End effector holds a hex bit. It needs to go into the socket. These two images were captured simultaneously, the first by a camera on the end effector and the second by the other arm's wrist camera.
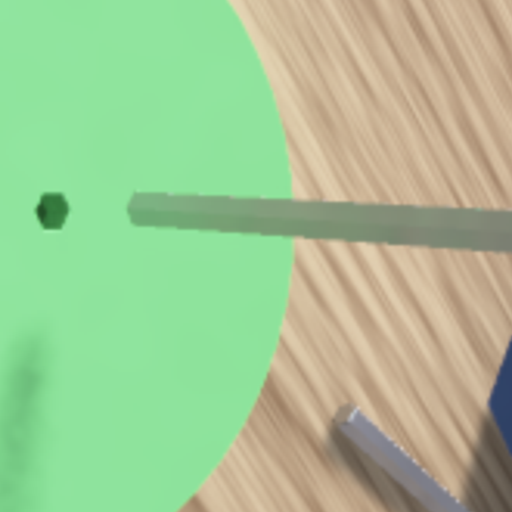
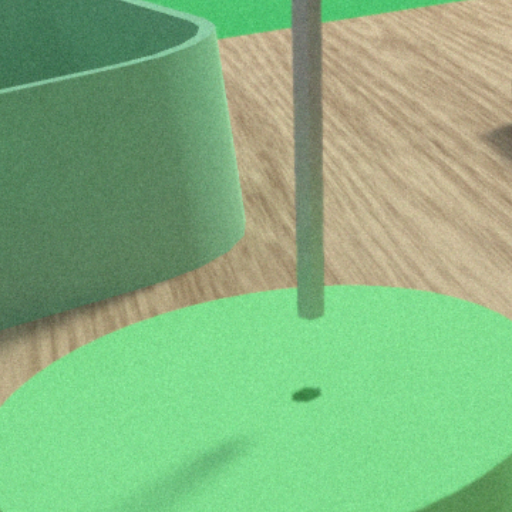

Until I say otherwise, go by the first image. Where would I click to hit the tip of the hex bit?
(138, 208)
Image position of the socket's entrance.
(53, 211)
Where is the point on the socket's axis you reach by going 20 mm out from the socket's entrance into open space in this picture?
(198, 206)
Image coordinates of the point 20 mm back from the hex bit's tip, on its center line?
(338, 220)
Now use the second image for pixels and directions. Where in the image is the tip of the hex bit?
(310, 313)
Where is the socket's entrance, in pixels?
(305, 394)
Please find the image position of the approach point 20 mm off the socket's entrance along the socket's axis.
(279, 220)
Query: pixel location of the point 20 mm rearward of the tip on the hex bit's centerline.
(308, 137)
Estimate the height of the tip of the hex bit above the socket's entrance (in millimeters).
10
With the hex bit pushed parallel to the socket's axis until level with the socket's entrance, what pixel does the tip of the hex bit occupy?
(322, 395)
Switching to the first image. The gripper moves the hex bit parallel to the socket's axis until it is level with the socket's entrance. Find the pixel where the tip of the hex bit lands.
(72, 210)
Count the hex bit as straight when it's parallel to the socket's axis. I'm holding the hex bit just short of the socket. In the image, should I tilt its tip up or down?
Down
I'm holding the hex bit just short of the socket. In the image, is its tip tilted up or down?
Up
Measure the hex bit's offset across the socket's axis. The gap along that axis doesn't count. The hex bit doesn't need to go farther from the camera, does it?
No, it doesn't.
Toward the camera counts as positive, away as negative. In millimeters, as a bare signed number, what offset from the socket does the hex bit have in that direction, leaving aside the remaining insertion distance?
-2
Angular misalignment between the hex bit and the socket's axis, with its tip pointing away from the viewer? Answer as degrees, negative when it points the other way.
-9
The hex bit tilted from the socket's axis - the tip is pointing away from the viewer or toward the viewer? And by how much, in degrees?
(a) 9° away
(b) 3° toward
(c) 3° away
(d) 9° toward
d
